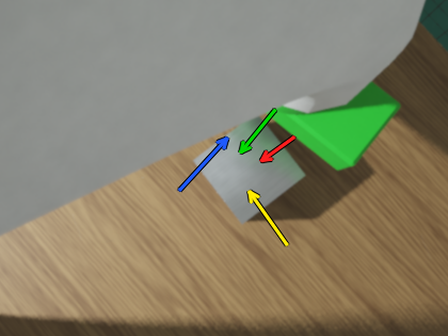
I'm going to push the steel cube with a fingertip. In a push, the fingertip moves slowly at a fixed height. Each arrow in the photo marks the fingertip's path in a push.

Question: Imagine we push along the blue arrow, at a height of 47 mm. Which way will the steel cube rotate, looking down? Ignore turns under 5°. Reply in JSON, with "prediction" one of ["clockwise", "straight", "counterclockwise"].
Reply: {"prediction": "clockwise"}
